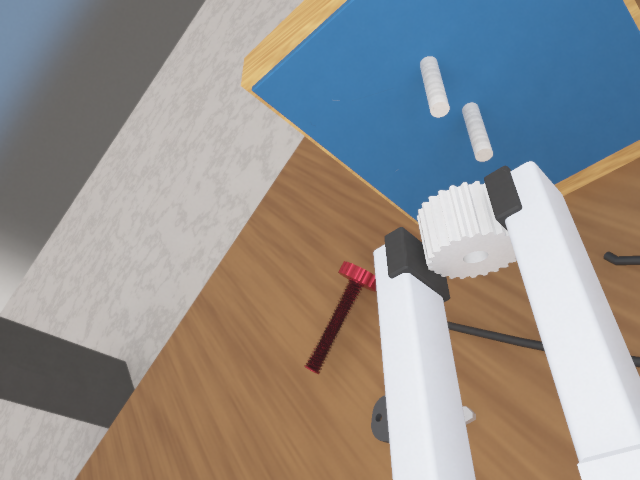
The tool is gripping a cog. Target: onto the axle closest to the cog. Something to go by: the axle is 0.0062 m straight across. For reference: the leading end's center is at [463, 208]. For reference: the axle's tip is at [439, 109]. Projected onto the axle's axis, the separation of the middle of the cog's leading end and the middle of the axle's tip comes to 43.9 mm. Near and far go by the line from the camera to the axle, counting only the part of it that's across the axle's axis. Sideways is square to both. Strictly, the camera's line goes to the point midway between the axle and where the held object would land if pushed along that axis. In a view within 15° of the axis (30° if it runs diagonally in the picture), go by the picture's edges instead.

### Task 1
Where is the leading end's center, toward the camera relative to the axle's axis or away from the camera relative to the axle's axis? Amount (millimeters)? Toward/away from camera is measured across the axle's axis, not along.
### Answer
0.8 mm toward

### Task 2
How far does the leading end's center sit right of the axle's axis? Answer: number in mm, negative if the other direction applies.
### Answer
-0.3

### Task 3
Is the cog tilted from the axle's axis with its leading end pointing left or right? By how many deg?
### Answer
0°

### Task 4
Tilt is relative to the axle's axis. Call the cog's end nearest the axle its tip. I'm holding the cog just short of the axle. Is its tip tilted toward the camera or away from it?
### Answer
Toward the camera.

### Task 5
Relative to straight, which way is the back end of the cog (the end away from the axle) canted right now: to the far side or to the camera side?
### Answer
Far side

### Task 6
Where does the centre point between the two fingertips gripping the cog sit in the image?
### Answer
[461, 221]

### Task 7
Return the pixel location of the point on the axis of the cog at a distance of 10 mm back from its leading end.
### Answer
[471, 240]

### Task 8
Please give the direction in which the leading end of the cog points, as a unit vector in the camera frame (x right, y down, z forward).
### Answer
[-0.08, -0.86, 0.50]

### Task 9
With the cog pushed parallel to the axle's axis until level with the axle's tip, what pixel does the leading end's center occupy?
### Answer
[438, 108]
